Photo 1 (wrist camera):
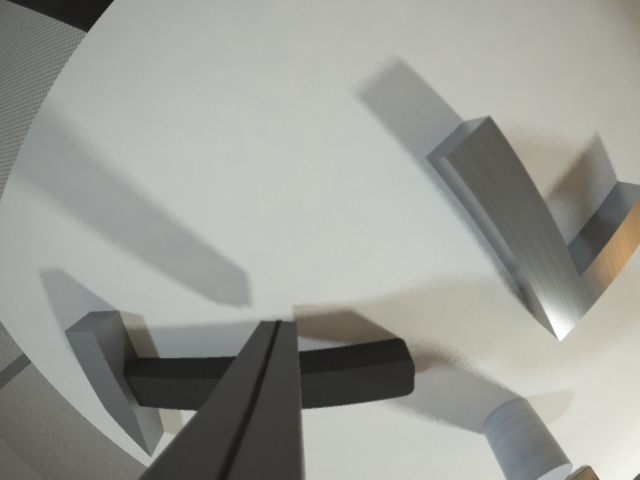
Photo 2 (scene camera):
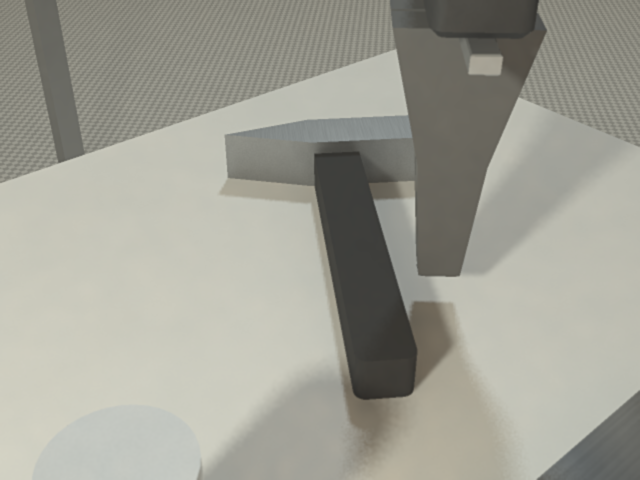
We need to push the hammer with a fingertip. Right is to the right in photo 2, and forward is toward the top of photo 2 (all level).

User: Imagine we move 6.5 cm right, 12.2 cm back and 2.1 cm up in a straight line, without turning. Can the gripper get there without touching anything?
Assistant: Yes
